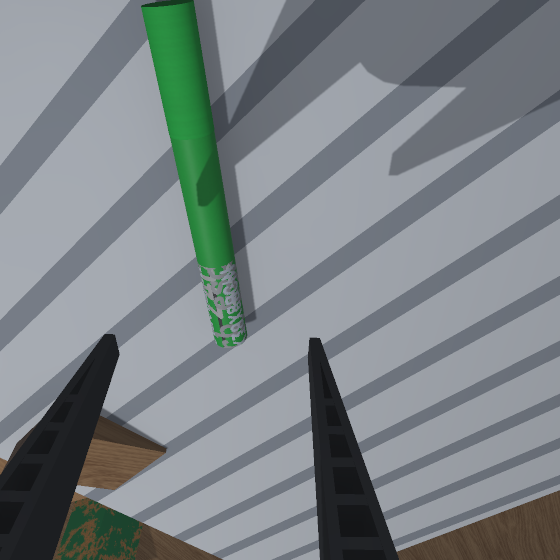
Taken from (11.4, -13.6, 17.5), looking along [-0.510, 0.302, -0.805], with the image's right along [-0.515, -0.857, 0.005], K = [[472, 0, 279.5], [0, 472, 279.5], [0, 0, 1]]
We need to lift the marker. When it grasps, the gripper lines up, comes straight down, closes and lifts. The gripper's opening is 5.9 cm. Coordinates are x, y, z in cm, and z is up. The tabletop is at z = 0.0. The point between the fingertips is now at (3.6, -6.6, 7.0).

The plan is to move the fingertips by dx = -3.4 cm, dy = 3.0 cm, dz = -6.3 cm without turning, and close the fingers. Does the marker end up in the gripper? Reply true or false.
true
